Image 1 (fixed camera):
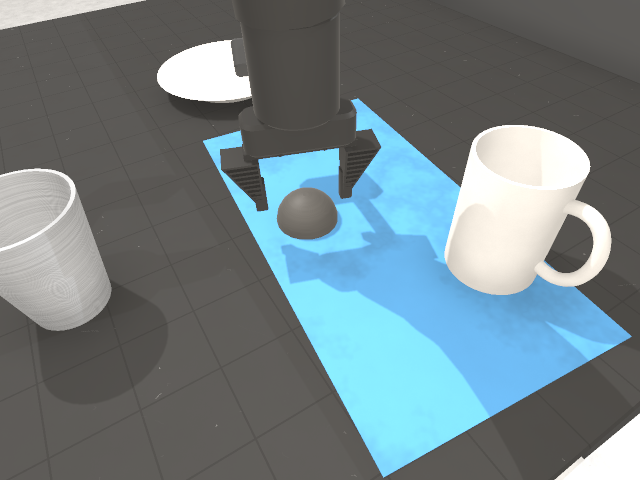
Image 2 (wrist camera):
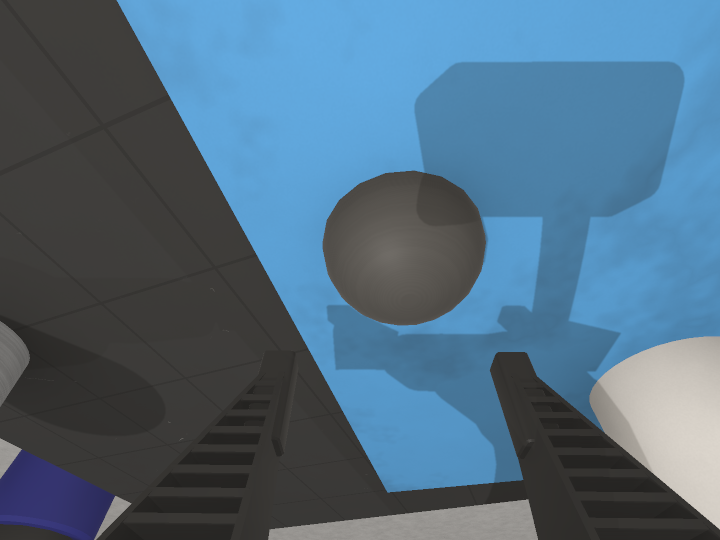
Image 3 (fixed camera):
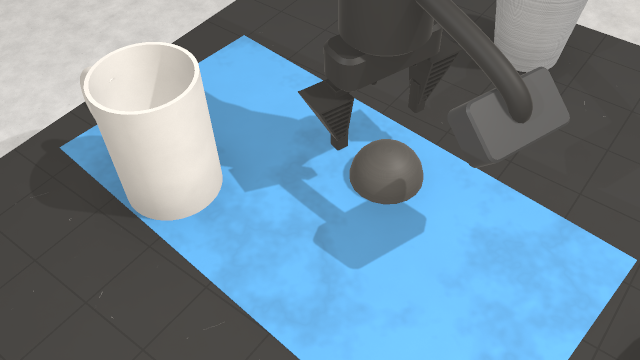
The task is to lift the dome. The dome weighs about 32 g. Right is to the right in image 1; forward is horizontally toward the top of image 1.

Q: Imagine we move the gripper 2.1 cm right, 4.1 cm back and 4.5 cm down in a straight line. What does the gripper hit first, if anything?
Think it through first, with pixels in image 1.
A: Path of the gripper's tip: [304, 200] to [329, 269]
Height above the table: 3.8 cm to -0.7 cm
After 5.5 cm, a finger hits the table at [369, 248].
Answer: The table
